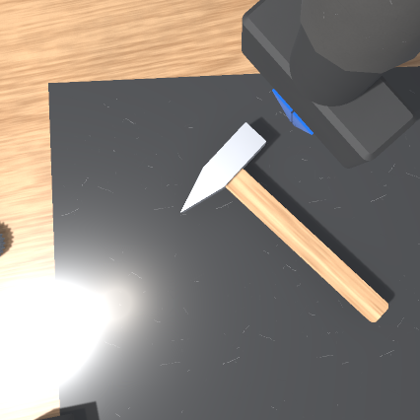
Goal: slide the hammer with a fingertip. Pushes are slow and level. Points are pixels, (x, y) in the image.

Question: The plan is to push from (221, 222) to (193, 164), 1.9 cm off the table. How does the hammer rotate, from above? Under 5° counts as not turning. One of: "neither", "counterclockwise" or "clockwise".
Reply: clockwise
